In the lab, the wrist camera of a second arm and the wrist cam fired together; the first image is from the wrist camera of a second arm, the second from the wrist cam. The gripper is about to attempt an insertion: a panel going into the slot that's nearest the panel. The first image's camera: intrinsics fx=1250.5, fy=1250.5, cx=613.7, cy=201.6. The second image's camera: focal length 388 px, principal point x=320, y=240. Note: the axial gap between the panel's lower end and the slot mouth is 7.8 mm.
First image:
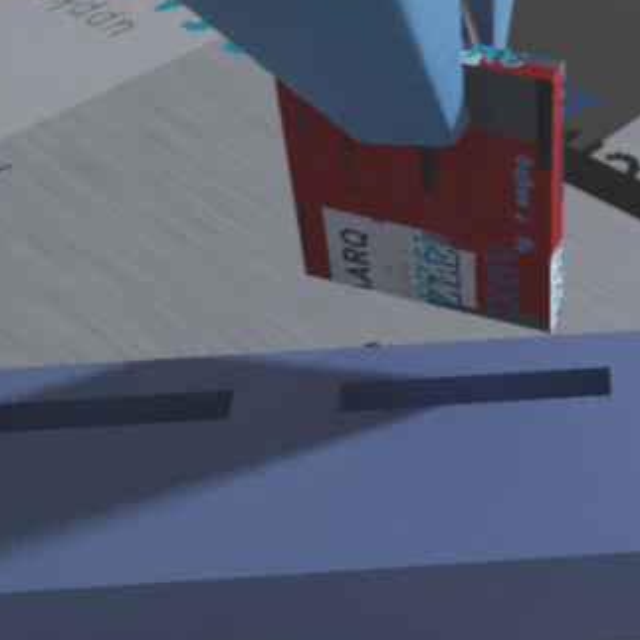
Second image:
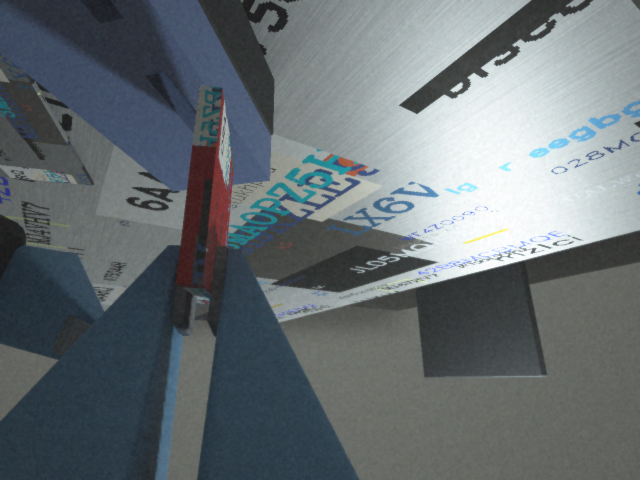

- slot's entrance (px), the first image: x=475, y=389
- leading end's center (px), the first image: x=432, y=293
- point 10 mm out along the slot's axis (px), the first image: x=467, y=330
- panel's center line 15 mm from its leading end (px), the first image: x=425, y=204
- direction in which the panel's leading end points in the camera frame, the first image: [-0.04, 0.77, 0.64]
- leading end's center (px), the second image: x=220, y=131
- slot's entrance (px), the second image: x=194, y=122
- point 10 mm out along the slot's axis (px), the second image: x=190, y=156
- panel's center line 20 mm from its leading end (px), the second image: x=211, y=212
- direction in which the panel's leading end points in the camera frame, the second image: [0.02, -0.97, 0.26]
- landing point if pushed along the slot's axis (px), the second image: x=222, y=103
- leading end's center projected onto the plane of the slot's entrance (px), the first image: x=439, y=337
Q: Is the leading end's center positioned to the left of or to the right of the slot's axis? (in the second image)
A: right
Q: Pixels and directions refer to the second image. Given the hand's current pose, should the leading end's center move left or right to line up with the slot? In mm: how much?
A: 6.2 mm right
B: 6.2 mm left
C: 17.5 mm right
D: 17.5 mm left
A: B
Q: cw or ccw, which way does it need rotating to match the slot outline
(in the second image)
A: ccw
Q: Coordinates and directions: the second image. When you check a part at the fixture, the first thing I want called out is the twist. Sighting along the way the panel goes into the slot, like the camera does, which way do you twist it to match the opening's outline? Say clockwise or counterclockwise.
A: counterclockwise
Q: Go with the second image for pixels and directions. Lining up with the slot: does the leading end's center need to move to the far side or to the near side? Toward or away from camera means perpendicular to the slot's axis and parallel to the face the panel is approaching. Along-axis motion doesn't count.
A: far side
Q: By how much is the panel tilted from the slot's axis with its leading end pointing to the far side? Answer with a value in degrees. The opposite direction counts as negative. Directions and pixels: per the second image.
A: -5
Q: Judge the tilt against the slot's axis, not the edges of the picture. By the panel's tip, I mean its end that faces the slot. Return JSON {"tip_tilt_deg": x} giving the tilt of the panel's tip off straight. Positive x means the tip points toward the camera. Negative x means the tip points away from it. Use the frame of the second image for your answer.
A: {"tip_tilt_deg": 5}
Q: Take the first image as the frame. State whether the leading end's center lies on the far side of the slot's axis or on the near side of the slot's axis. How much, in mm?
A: 10.6 mm to the far side
